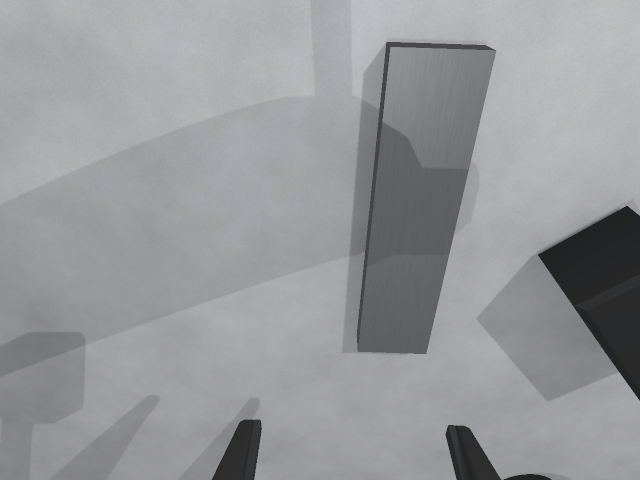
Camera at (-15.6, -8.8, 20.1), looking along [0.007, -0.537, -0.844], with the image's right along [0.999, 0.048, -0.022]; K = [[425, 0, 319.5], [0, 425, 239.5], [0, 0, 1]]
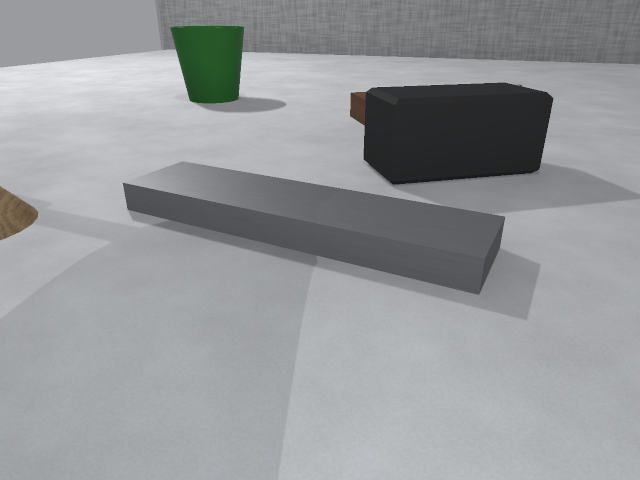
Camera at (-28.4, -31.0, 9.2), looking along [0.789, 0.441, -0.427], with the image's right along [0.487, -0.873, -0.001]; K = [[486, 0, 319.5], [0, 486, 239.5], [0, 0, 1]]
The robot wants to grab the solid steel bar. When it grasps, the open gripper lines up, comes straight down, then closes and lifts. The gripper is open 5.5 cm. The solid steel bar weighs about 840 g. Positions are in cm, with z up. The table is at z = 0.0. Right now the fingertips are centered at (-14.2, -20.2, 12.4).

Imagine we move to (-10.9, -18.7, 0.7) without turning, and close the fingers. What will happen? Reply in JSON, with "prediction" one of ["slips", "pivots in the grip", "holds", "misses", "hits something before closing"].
{"prediction": "holds"}

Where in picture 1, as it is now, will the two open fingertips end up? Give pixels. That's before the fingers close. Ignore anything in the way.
(357, 204) and (465, 206)

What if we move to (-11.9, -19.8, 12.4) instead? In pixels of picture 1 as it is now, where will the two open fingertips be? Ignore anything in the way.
(338, 418) and (527, 423)

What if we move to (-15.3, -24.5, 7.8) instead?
(253, 389) and (378, 392)
